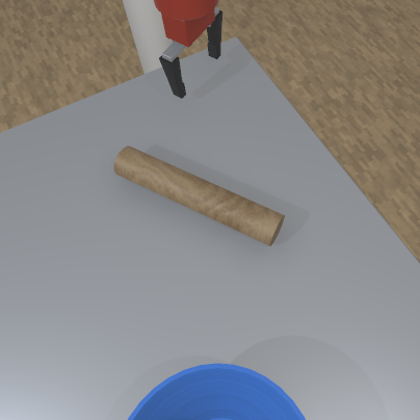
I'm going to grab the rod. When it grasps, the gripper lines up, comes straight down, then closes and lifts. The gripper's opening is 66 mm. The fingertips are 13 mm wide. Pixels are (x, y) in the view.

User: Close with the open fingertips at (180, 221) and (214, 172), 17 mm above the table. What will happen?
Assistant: It's held firmly, and lifts cleanly.
